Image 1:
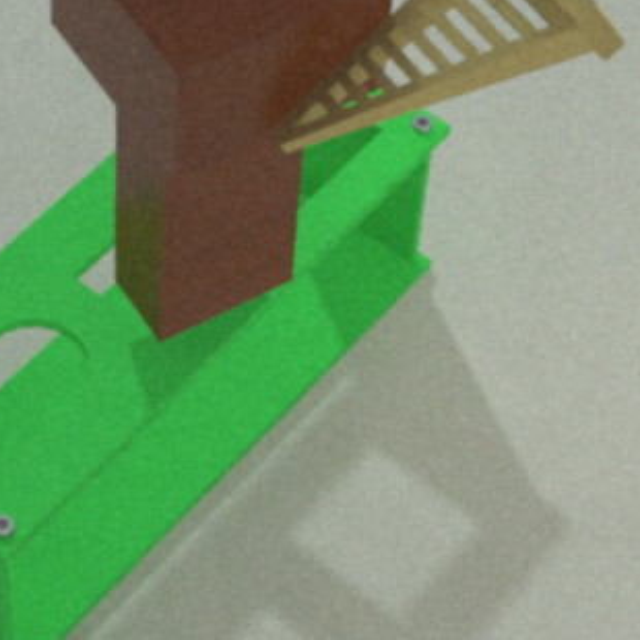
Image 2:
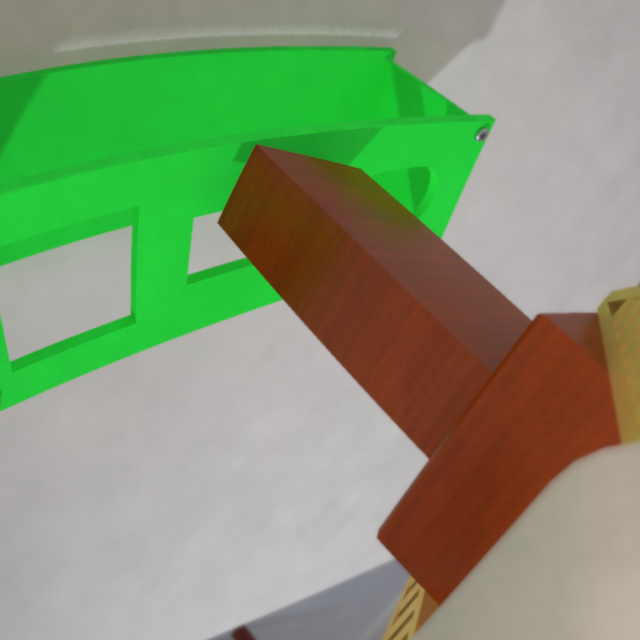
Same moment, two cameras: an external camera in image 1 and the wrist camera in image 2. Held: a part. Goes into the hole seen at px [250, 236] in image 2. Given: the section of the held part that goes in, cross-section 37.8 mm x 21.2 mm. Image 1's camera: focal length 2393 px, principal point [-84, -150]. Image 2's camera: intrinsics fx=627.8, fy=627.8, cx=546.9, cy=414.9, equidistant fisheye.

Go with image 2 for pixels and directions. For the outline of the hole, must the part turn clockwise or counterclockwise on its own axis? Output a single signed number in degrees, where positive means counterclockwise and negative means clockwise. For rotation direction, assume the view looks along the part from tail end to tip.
+19
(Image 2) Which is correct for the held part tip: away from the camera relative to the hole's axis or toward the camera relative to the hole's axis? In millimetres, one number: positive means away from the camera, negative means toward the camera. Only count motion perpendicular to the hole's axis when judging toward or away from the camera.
-10.8
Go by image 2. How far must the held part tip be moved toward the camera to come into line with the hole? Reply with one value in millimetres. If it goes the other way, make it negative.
-10.8
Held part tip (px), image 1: [203, 280]
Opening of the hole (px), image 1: [154, 252]
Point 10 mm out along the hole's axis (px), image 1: [155, 227]
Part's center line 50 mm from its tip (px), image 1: [209, 147]
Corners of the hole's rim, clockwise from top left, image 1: [72, 275], [170, 186], [236, 231], [138, 322]
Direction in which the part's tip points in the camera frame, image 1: [0.05, 0.74, 0.67]
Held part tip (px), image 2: [292, 192]
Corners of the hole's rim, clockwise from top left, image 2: [193, 217], [314, 191], [298, 251], [186, 285]
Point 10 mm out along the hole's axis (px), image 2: [269, 256]
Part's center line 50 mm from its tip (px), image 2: [416, 314]
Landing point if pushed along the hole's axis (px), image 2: [275, 175]
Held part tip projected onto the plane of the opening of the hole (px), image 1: [202, 302]
